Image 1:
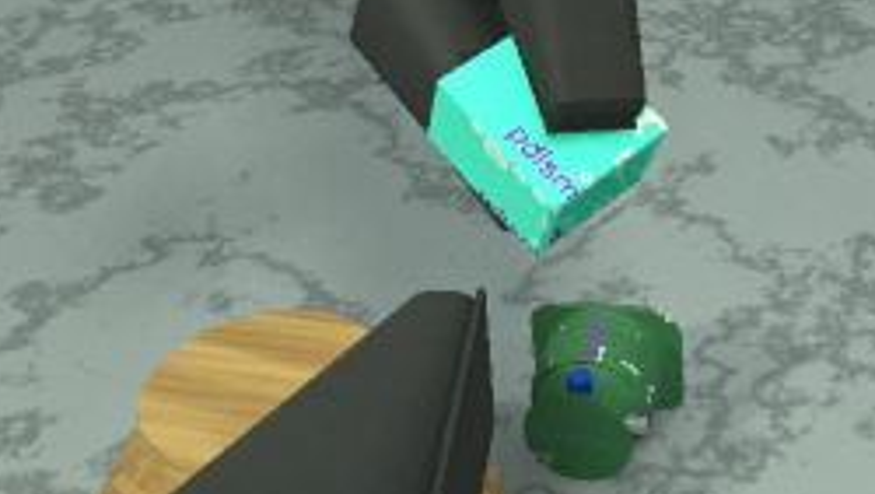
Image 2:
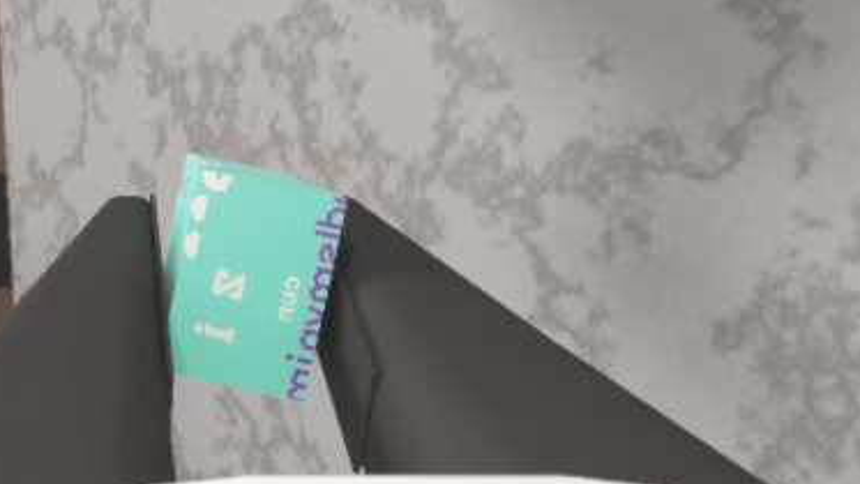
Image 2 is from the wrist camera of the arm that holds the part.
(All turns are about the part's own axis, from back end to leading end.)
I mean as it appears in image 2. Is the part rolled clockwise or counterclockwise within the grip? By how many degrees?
12° clockwise
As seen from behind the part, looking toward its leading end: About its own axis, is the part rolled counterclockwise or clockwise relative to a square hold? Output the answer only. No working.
clockwise
